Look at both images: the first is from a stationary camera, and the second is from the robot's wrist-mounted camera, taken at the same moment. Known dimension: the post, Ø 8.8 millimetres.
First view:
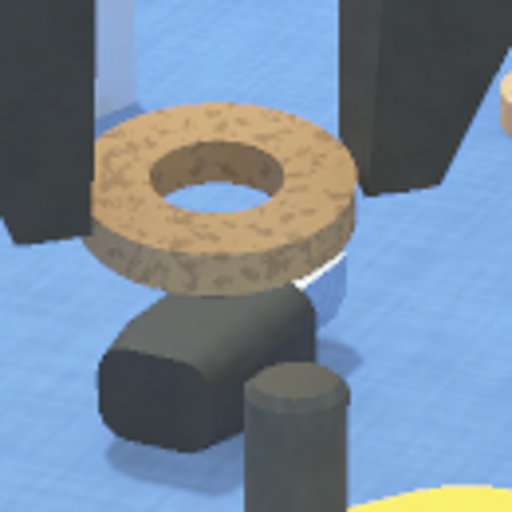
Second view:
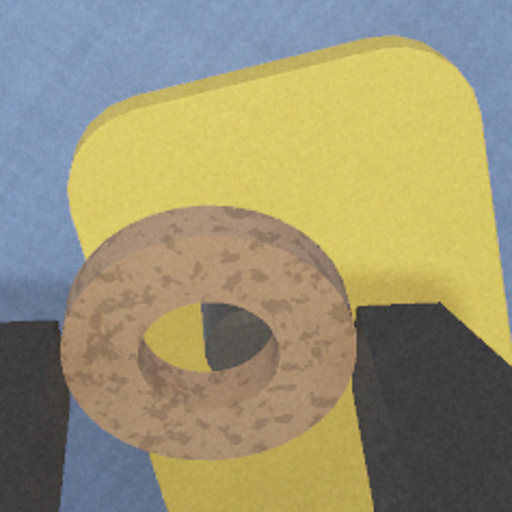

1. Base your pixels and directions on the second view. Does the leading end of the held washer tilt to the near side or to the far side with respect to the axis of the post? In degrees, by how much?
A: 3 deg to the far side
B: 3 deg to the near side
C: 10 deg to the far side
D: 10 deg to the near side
D
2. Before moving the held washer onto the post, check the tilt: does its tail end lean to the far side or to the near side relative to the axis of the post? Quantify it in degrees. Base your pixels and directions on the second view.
Far side, 10 deg
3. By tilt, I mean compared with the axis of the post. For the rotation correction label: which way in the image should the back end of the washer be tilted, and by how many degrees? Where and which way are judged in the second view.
Right, 2°
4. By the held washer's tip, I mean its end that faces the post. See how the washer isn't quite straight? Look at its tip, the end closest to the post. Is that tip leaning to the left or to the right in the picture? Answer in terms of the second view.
Right
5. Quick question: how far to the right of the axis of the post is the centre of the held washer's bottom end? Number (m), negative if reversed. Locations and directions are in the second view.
-0.0034
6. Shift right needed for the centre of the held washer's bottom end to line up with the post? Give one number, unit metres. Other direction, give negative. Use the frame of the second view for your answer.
0.0034
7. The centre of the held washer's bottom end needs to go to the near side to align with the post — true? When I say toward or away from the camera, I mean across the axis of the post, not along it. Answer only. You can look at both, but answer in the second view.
No
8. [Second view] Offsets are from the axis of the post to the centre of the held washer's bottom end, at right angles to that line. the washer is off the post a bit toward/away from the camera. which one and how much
toward, 10.6 mm
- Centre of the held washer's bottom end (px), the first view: (217, 219)
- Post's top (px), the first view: (296, 380)
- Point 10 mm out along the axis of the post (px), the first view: (296, 272)
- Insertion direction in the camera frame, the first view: [-0.07, 0.94, 0.33]
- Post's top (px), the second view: (250, 354)
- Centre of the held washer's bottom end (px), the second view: (207, 321)
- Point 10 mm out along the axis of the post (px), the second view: (260, 415)
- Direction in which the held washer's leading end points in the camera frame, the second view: [-0.02, -0.55, 0.84]
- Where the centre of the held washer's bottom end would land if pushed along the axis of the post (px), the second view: (201, 261)
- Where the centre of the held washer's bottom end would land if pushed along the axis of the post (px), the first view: (217, 335)
